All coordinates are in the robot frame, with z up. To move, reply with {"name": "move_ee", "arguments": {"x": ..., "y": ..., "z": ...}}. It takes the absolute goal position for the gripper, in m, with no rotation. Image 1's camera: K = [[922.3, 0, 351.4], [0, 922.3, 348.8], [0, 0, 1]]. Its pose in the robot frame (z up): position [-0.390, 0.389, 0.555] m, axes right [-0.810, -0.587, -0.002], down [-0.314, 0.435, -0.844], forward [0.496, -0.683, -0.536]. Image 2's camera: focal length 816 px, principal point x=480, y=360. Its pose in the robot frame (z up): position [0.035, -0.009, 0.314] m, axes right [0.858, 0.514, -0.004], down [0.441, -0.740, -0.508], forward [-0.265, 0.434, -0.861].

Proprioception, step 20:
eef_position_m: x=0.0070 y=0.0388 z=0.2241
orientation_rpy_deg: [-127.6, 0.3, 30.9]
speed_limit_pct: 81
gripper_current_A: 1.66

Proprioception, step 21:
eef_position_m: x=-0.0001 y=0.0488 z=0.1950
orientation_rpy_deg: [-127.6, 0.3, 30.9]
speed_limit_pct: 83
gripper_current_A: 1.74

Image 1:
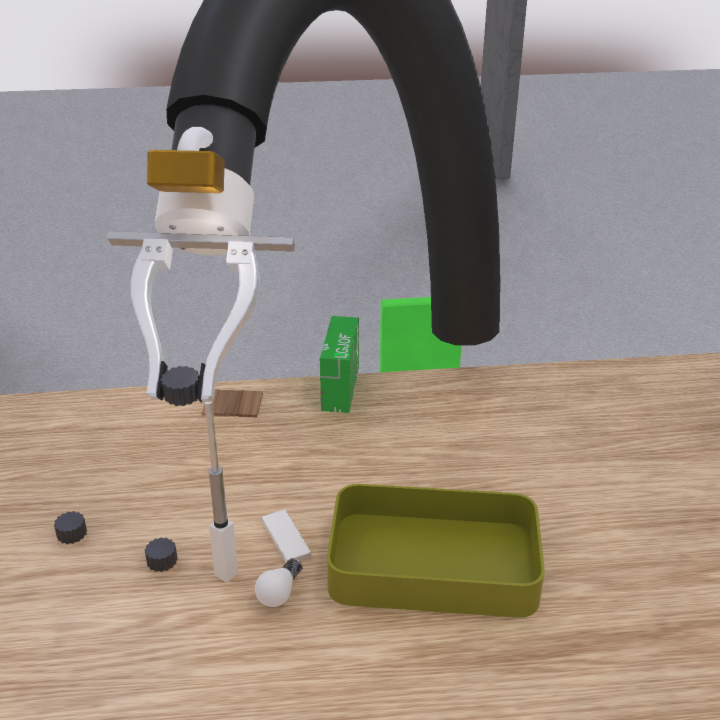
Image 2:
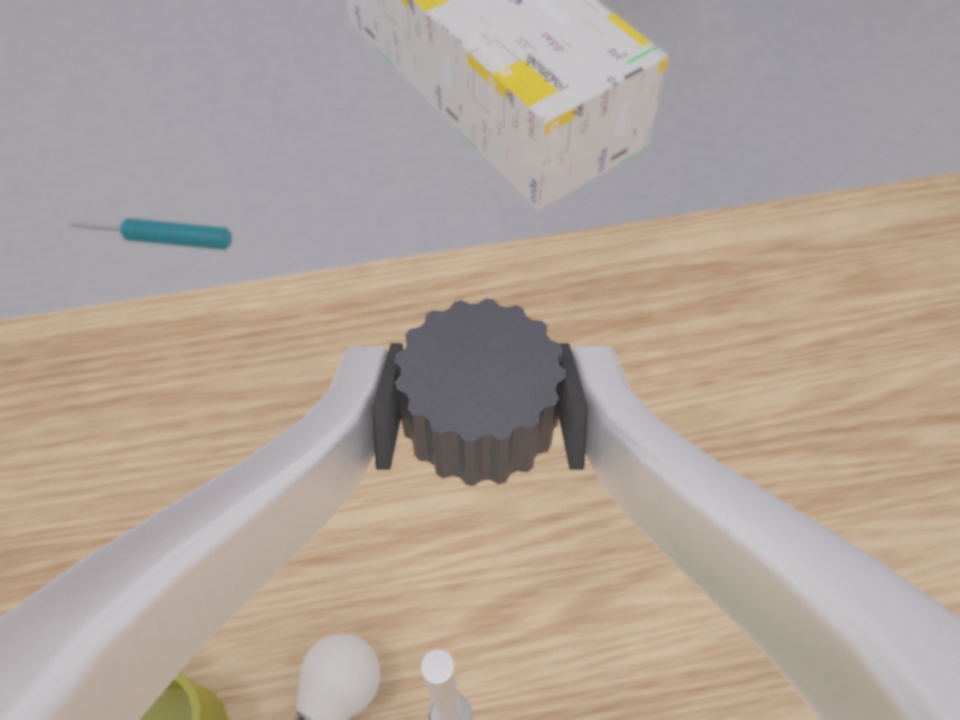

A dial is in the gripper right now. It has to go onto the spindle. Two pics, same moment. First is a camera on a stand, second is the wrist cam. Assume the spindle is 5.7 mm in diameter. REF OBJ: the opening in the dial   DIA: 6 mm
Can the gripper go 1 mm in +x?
{"name": "move_ee", "arguments": {"x": 0.0009, "y": 0.0488, "z": 0.1950}}
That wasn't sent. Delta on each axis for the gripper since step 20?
x=-0.0071 y=0.0100 z=-0.0291
